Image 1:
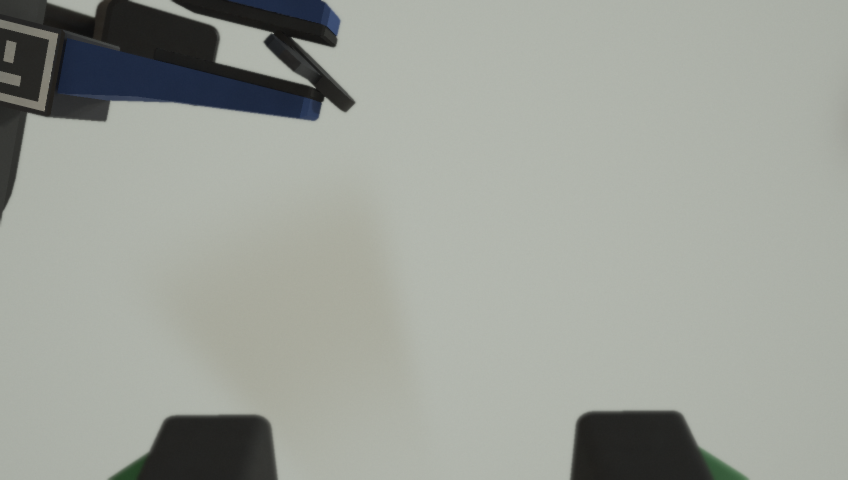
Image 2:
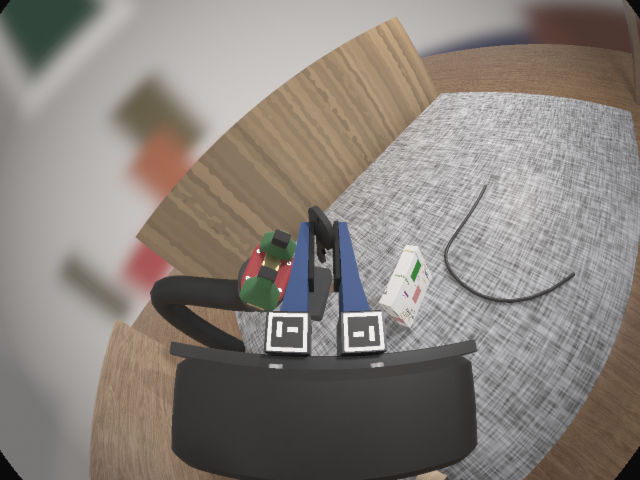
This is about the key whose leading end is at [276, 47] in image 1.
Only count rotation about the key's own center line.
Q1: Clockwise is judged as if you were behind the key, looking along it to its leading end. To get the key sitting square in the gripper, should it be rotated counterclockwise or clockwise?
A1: clockwise
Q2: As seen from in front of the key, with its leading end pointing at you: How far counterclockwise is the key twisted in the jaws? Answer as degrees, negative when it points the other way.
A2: -30.9
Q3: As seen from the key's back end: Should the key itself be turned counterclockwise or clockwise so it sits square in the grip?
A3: clockwise
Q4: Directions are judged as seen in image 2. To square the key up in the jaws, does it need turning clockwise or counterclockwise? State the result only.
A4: clockwise
